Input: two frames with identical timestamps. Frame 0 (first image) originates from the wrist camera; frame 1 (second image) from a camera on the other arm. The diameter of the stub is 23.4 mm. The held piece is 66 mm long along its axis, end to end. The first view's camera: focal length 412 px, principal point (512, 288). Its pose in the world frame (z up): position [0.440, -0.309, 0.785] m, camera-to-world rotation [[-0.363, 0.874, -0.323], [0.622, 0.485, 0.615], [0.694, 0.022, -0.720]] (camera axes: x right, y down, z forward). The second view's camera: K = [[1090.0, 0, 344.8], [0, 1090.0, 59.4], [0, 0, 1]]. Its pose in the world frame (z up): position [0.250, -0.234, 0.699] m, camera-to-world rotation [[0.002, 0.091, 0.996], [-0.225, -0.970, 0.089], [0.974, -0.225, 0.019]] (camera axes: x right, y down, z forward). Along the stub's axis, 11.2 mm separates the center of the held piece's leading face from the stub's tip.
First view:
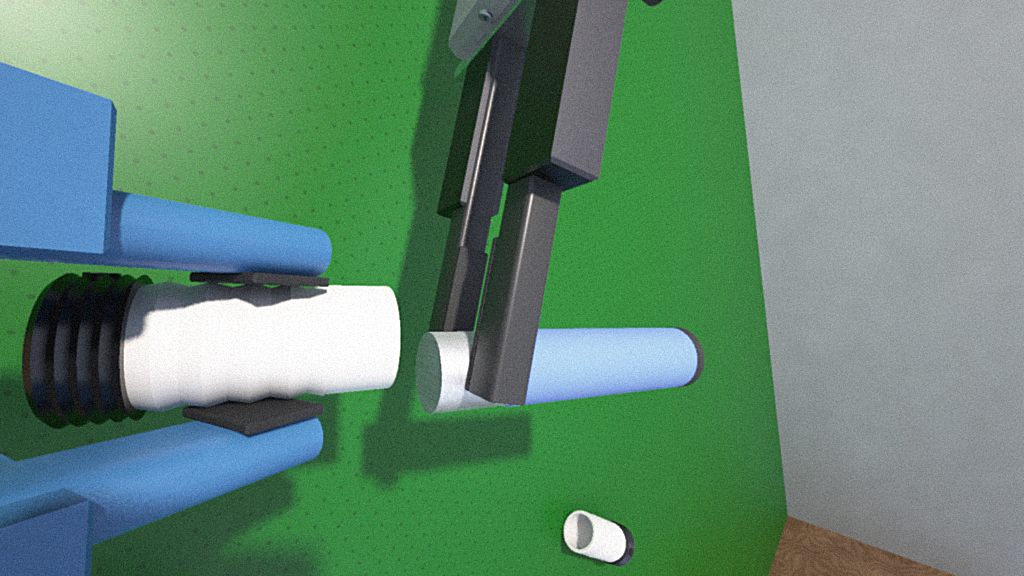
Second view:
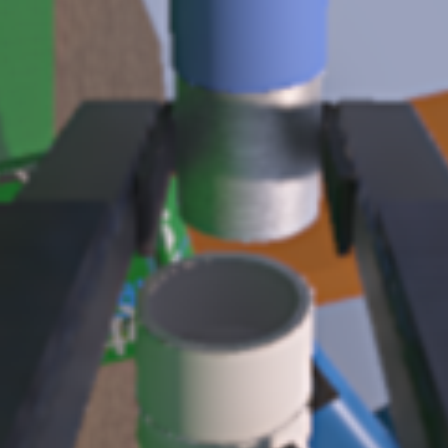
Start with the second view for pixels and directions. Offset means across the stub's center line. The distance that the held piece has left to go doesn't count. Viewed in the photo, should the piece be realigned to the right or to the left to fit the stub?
Right
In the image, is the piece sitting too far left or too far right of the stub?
Left
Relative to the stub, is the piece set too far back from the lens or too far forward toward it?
Too far forward toward the lens, 10.2 mm.
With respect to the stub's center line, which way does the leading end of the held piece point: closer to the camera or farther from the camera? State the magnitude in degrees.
closer, 1 deg
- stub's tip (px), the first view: (427, 372)
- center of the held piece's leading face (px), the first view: (387, 336)
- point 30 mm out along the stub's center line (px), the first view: (314, 379)
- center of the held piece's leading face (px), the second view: (224, 298)
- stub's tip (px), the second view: (247, 205)
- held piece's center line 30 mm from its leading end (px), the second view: (223, 446)
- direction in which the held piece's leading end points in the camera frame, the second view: [0.05, -0.93, -0.38]
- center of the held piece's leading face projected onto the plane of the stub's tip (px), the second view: (223, 237)
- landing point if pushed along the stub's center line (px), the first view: (425, 335)
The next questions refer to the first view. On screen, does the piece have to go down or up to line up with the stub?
Down
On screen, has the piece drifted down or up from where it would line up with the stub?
Up
